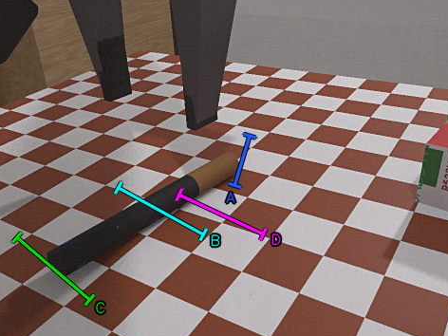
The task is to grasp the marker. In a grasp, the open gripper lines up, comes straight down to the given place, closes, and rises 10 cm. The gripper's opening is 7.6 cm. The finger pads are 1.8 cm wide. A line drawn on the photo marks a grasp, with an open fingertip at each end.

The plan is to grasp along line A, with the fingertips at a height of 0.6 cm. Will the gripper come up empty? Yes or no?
Yes
